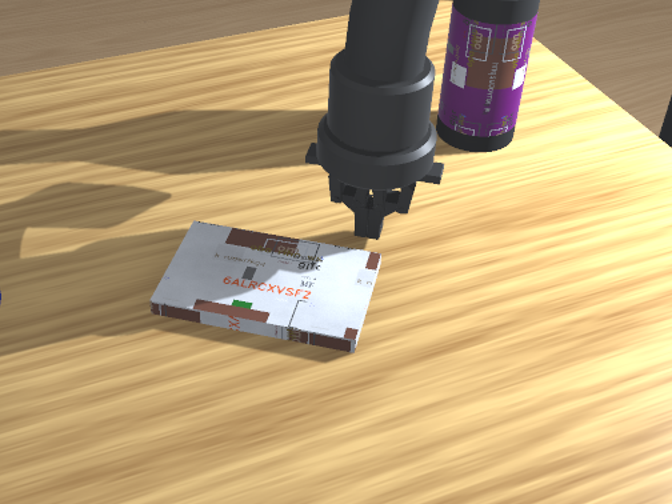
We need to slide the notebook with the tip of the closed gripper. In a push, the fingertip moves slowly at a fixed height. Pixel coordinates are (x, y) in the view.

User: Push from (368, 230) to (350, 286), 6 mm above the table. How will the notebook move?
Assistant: It slides, and turns clockwise by about 20° (seen from above).

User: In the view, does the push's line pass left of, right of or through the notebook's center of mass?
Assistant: Right of it

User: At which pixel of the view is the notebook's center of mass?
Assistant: (269, 282)

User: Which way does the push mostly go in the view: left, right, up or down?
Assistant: down
